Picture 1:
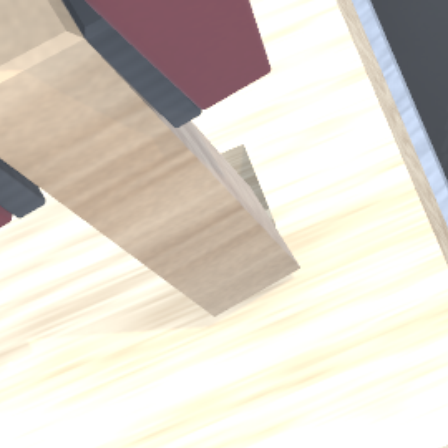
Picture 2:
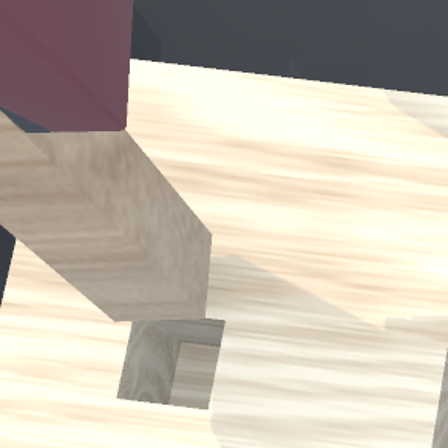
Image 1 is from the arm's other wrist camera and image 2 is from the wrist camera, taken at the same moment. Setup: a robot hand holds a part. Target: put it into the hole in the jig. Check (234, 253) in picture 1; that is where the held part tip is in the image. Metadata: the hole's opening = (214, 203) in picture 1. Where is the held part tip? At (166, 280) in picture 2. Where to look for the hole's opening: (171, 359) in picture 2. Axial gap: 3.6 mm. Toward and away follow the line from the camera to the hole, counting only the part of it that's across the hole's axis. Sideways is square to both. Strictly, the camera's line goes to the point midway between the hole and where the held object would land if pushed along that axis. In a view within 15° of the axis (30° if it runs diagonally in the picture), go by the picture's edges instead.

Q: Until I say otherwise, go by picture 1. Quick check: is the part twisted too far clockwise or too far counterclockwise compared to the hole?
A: counterclockwise

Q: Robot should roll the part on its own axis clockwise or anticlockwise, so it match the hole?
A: clockwise

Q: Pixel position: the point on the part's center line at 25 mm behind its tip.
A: (147, 172)

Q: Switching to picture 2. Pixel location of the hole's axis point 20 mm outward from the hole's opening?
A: (98, 311)

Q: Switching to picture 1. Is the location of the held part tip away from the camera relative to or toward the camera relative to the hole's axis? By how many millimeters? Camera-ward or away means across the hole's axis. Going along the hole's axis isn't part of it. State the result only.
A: Toward, 7.8 mm

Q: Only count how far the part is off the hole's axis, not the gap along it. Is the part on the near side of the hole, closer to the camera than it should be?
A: Yes

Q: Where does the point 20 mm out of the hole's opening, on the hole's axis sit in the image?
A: (126, 121)

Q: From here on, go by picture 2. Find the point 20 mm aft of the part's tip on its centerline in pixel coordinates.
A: (84, 197)

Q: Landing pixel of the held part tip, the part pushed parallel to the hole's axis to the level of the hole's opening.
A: (177, 289)

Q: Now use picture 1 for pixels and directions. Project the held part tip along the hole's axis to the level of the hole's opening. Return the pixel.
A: (248, 265)

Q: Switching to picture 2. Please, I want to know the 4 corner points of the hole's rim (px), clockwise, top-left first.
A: (135, 308), (225, 320), (208, 410), (116, 398)

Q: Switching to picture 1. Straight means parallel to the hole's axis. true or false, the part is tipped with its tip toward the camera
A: false

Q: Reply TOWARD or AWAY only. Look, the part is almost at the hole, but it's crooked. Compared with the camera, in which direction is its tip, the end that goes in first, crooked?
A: AWAY

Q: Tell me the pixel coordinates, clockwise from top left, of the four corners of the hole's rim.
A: (152, 180), (243, 143), (276, 226), (184, 264)
